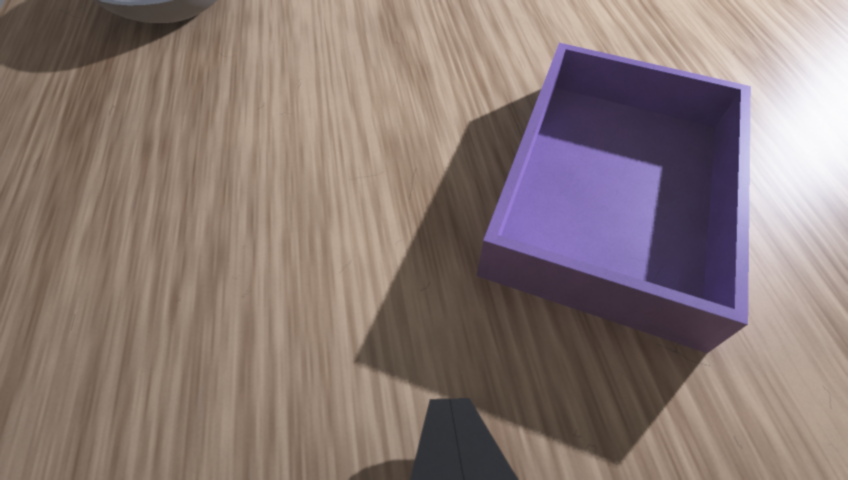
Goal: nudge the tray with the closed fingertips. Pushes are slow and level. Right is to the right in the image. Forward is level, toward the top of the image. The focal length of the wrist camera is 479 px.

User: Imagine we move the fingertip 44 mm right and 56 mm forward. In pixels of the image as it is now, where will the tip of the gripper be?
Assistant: (562, 254)

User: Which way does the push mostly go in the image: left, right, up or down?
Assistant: up

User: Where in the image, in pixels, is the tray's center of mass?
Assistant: (618, 181)

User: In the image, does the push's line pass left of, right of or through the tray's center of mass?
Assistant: Through it

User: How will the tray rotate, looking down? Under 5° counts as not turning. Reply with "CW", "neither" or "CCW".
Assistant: neither

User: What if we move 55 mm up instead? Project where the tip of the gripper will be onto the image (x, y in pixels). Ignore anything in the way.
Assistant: (462, 341)

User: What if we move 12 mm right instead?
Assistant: (487, 407)
